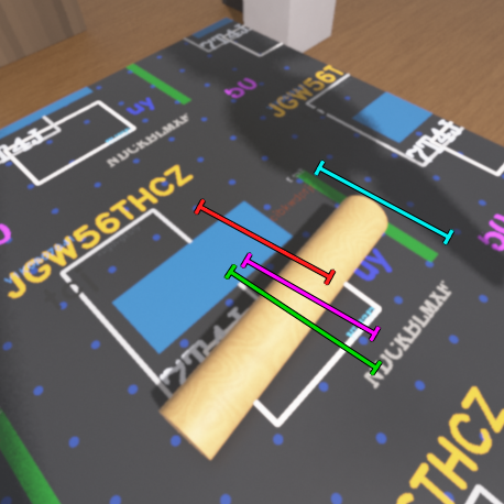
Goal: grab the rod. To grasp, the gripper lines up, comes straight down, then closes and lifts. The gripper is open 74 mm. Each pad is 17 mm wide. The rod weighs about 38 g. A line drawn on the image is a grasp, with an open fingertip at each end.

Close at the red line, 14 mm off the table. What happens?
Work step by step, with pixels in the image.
Open fingertips: [199, 206] and [329, 277]
Way in: a finger hits the rod at [340, 255].
Answer: A finger hits the rod on the way in.
